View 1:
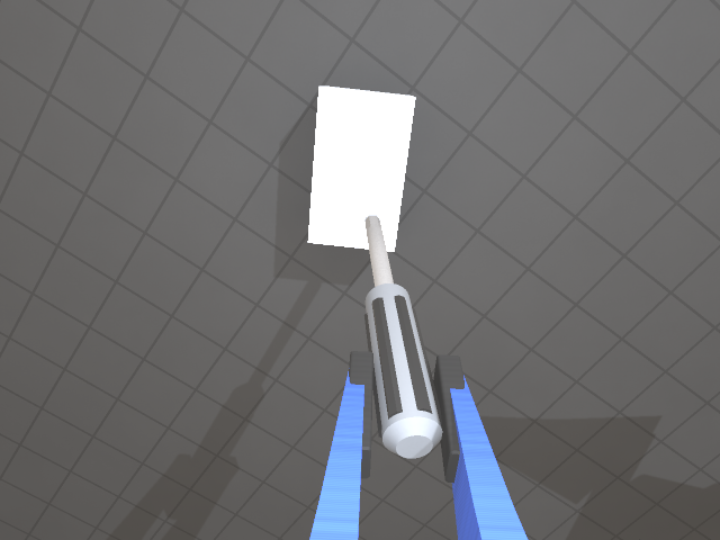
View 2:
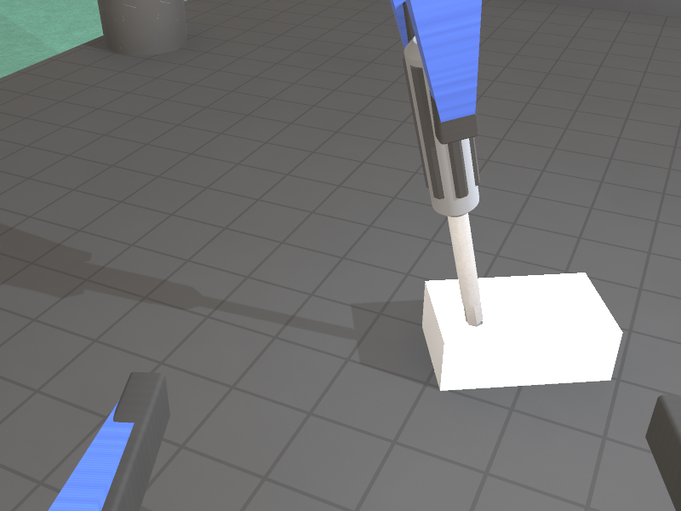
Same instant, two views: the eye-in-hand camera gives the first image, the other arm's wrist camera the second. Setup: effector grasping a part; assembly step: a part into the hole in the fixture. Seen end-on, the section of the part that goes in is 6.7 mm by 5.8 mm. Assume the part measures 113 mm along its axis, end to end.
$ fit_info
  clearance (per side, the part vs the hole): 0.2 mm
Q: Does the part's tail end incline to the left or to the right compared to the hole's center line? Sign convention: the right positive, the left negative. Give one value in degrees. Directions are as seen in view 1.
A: 6.1
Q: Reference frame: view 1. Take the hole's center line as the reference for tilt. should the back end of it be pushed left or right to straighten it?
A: left
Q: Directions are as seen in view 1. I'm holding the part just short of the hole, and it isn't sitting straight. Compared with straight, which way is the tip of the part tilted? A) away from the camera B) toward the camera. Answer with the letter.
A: B
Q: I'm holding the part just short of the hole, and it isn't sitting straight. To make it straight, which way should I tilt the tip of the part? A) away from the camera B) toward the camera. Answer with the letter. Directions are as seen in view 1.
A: A
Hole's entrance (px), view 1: (372, 220)
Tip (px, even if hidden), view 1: (372, 220)
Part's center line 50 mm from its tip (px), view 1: (385, 291)
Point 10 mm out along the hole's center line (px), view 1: (372, 226)
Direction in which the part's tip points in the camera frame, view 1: [-0.07, -0.57, 0.82]
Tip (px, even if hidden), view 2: (474, 319)
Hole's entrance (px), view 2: (474, 321)
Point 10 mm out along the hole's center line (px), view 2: (476, 299)
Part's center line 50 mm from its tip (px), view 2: (457, 214)
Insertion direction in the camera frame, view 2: [0.00, 0.84, 0.54]
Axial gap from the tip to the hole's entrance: 1 mm
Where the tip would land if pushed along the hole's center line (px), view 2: (474, 321)
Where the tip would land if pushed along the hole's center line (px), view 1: (372, 220)
